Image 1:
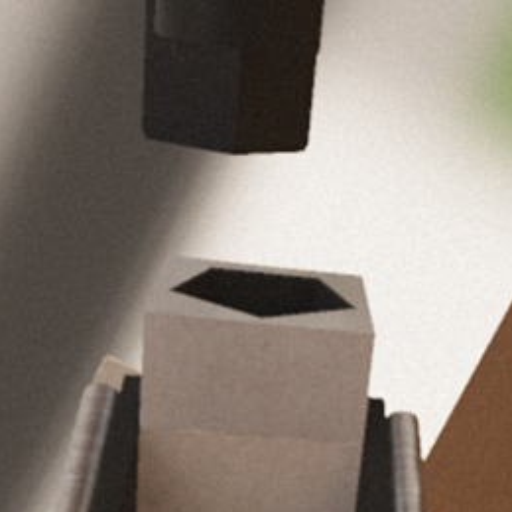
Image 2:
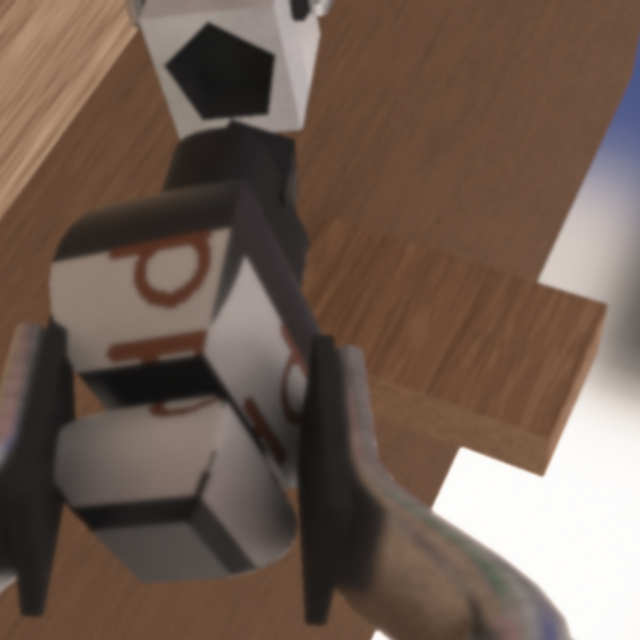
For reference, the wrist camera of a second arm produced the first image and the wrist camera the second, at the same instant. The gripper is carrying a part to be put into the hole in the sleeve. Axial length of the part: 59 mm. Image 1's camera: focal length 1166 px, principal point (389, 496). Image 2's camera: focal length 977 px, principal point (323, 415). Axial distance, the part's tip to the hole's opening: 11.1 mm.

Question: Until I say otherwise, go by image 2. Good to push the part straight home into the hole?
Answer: No. Turn the part 9° clockwise, as seen from its rear end. Shift the part 6 mm left and 3 mm toward the camera. Then slide it straight in.
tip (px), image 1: (223, 141)
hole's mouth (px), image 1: (263, 291)
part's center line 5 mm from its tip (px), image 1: (227, 80)
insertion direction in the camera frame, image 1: [-0.12, 0.90, 0.41]
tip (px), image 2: (252, 162)
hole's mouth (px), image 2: (223, 76)
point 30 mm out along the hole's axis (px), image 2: (181, 228)
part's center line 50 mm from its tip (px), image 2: (181, 477)
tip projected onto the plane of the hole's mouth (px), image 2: (264, 110)
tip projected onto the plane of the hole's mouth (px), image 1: (215, 269)
